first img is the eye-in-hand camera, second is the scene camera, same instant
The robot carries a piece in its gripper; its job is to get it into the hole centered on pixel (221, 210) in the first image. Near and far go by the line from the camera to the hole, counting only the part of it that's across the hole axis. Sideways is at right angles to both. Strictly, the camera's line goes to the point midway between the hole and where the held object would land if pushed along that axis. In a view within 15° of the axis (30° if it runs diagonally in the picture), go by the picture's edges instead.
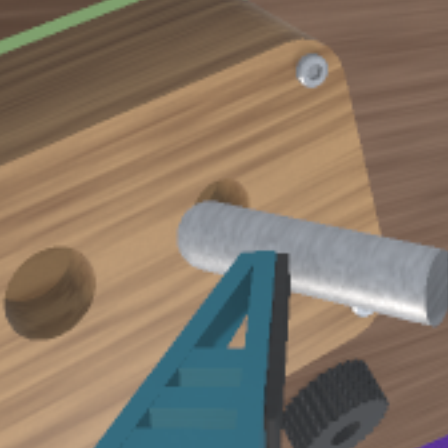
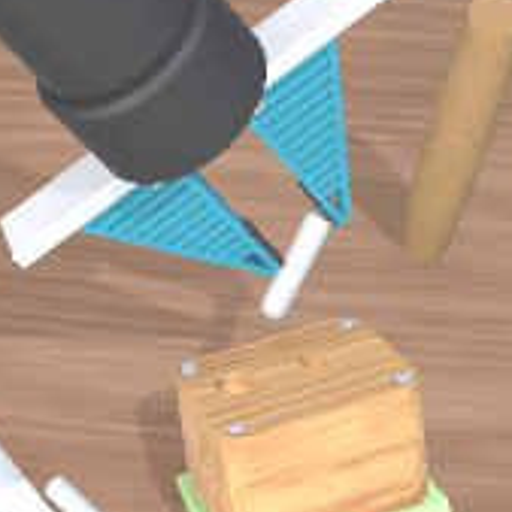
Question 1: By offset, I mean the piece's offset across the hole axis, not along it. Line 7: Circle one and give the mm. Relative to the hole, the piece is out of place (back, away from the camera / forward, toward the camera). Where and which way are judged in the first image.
Forward, toward the camera, 12 mm
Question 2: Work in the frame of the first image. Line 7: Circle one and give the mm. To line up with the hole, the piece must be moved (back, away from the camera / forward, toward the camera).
Back, away from the camera, 12 mm
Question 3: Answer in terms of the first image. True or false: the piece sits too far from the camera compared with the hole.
False
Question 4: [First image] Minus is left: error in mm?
-5 mm
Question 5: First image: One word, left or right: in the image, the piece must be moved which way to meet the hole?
right
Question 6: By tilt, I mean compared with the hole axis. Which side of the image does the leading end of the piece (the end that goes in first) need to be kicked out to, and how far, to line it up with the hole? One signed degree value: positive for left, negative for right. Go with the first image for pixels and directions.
-26°
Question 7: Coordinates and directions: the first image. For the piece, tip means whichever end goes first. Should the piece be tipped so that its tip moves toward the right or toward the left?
Its tip should move toward the right.
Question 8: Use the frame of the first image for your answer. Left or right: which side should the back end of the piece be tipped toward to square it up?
Left
